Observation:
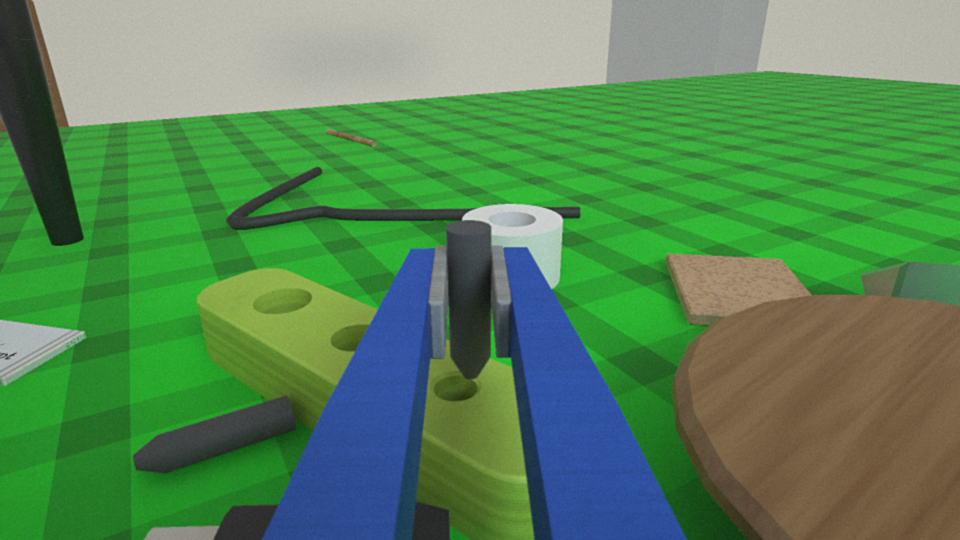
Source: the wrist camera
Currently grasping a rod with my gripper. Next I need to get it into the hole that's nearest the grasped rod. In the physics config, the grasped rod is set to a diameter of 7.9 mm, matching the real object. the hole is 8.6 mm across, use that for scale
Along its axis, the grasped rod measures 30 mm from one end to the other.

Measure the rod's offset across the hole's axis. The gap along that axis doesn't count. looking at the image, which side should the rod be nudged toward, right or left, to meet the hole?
left

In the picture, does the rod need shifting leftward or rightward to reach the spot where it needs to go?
It needs shifting leftward.

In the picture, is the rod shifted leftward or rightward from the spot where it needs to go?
It's shifted rightward.
